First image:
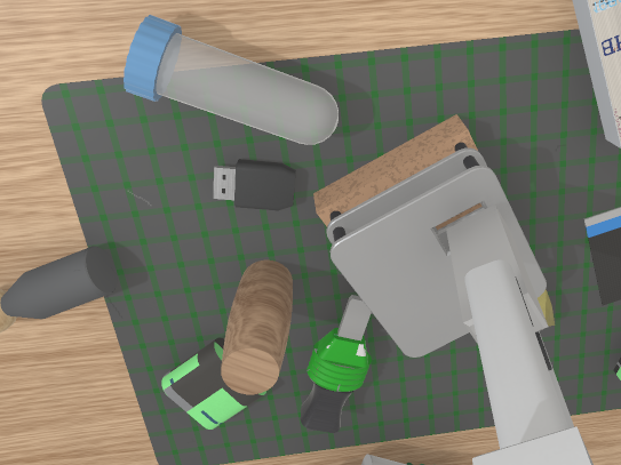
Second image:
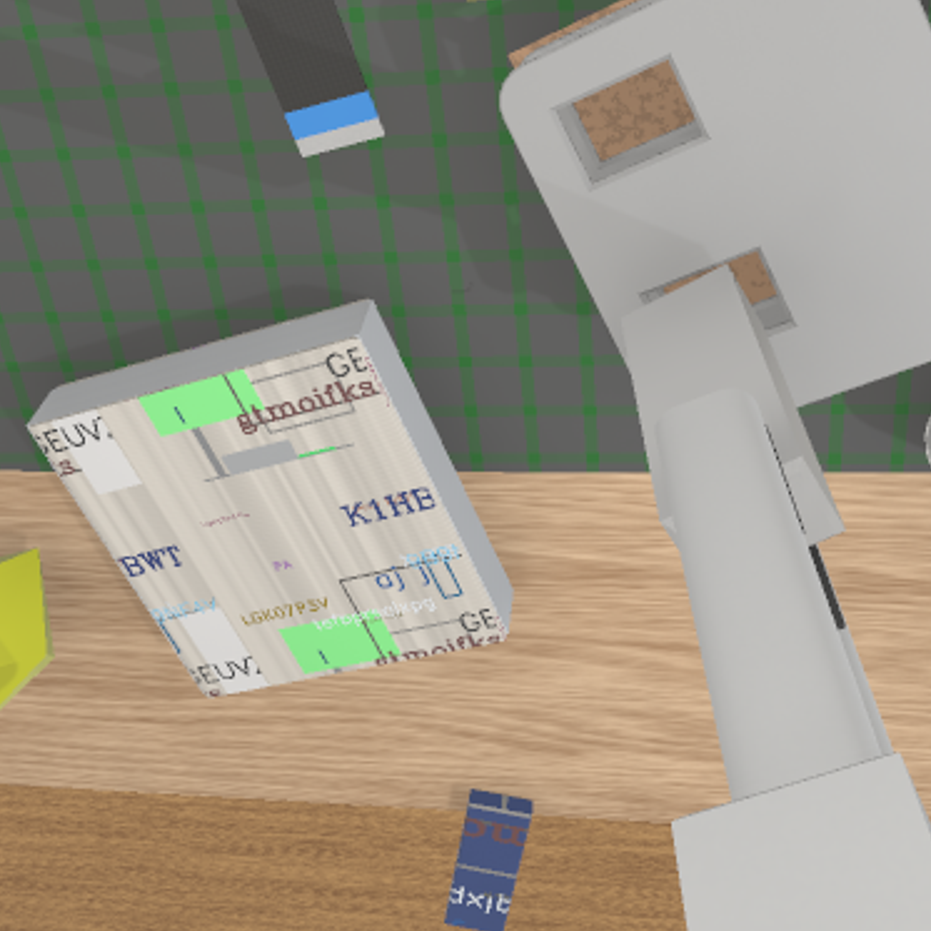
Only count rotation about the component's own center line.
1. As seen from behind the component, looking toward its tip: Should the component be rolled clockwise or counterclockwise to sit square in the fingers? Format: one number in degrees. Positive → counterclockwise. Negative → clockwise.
-6
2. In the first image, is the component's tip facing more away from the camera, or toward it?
away
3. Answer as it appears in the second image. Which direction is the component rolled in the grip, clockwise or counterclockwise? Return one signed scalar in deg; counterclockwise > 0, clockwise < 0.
6
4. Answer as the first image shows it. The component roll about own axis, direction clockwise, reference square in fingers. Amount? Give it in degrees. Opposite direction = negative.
-6
